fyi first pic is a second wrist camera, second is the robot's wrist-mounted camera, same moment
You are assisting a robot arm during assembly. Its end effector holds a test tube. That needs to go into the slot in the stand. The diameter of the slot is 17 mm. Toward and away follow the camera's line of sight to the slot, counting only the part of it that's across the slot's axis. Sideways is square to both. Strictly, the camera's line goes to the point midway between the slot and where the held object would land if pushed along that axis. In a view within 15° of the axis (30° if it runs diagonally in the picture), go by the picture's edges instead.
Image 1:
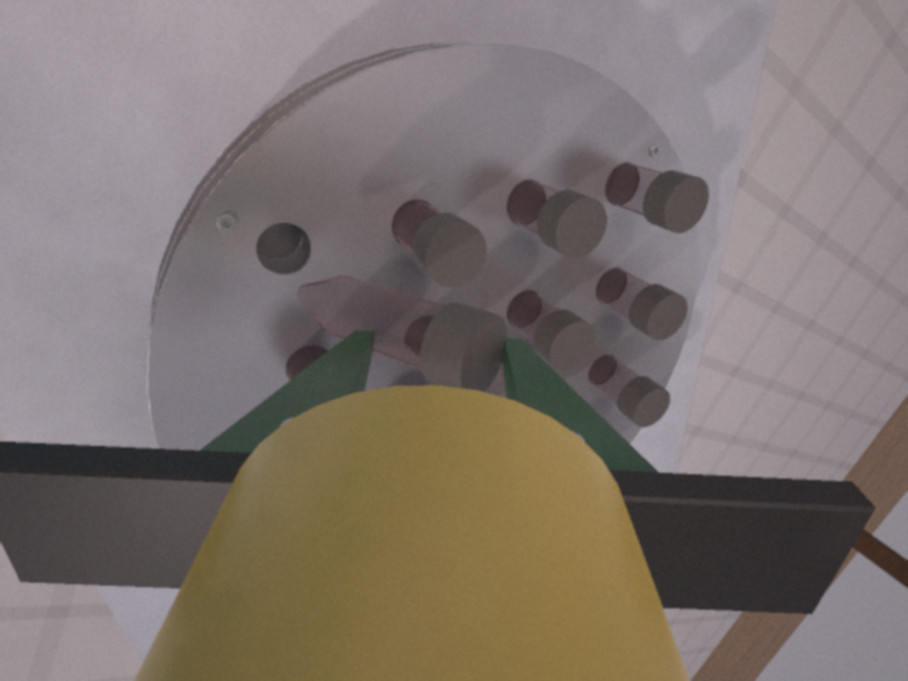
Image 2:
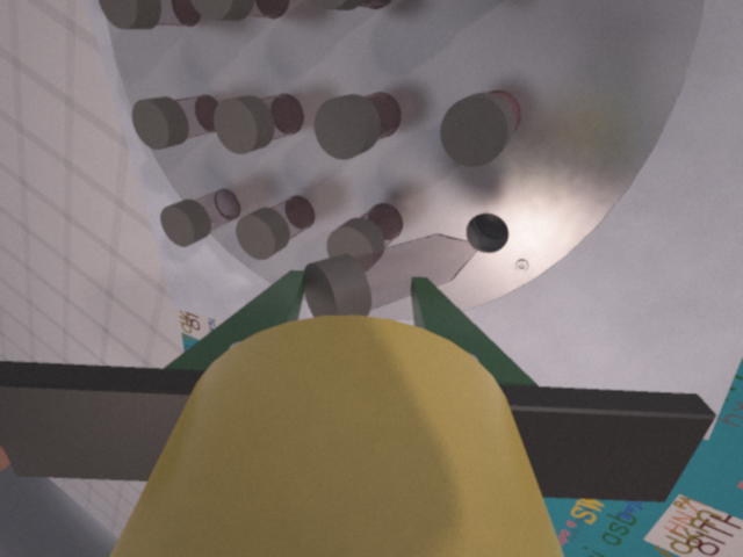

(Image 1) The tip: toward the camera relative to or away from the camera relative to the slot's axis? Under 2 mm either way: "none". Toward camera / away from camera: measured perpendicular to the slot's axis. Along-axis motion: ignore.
Away
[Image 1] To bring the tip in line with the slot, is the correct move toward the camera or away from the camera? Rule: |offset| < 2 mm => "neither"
Toward
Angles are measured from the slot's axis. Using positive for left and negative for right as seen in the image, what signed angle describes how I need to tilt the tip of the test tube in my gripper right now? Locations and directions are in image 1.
-29°
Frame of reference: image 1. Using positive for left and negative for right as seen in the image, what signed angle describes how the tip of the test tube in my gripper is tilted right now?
29°
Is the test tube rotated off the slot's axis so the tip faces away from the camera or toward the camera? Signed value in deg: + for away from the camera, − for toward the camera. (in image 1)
-11
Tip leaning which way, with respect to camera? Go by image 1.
Toward the camera.
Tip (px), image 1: (302, 292)
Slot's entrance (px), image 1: (284, 249)
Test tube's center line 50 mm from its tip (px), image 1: (448, 343)
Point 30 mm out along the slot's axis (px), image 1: (303, 283)
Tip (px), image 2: (472, 247)
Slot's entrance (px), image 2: (487, 233)
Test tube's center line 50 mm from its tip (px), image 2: (350, 287)
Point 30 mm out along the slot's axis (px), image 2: (468, 264)
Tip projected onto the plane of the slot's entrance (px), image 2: (488, 223)
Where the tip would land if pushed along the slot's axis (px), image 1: (286, 262)
